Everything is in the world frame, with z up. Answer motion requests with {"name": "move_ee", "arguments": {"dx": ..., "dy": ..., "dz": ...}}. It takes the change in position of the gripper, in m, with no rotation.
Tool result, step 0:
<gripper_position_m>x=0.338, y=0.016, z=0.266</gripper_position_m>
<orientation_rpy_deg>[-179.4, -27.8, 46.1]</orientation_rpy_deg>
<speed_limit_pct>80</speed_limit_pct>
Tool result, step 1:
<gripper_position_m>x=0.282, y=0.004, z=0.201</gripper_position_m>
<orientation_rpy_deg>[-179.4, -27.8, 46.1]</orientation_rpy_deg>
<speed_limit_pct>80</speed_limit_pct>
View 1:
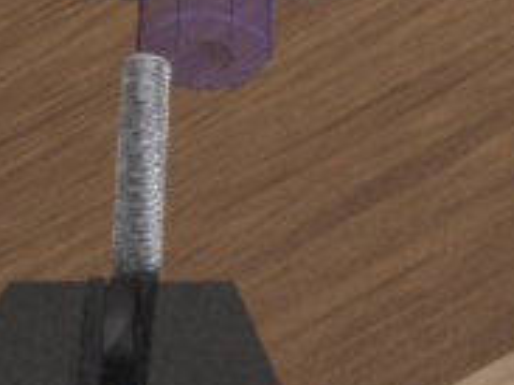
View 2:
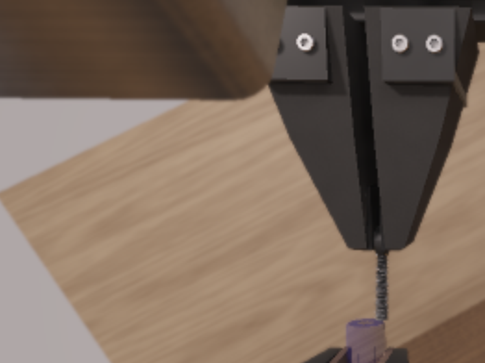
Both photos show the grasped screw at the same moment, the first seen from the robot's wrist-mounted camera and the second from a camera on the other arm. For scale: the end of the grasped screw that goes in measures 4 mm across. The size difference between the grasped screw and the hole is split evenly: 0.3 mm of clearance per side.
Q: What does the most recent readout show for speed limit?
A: 80%

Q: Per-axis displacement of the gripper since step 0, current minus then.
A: x=-0.056, y=-0.012, z=-0.065

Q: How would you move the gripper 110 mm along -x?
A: {"name": "move_ee", "arguments": {"dx": -0.110, "dy": 0.000, "dz": 0.000}}
